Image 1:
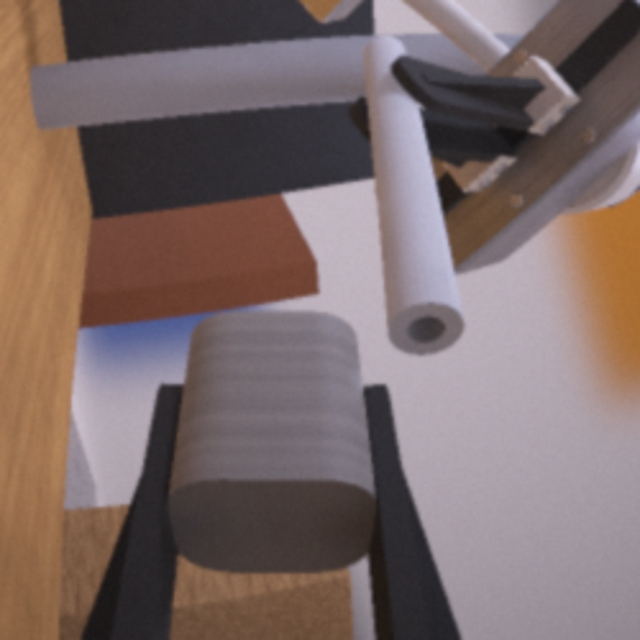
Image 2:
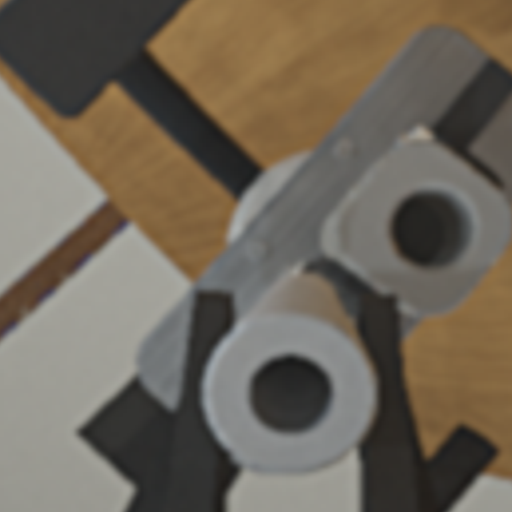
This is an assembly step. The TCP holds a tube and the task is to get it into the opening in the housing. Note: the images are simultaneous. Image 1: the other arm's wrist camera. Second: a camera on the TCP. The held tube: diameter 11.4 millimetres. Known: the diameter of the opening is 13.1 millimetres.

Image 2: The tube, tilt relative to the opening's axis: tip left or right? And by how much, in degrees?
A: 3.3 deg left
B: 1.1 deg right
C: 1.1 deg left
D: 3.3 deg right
D
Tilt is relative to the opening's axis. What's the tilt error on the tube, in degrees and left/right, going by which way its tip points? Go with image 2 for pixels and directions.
3.3° right
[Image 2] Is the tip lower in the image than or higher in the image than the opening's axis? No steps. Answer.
Lower
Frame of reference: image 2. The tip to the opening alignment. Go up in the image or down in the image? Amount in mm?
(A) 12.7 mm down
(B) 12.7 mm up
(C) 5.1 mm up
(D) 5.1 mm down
B
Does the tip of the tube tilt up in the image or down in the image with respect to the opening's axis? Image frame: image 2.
Up
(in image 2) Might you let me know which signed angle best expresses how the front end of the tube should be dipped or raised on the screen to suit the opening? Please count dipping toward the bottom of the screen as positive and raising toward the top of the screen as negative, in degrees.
+1.9°
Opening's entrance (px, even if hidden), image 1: (270, 370)
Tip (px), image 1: (426, 329)
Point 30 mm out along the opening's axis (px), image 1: (272, 252)
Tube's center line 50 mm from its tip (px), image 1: (400, 154)
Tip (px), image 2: (301, 308)
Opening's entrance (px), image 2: (433, 227)
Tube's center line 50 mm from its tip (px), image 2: (298, 334)
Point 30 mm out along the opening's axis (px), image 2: (470, 216)
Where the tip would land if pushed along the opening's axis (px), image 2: (301, 308)
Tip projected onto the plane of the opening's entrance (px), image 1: (426, 332)
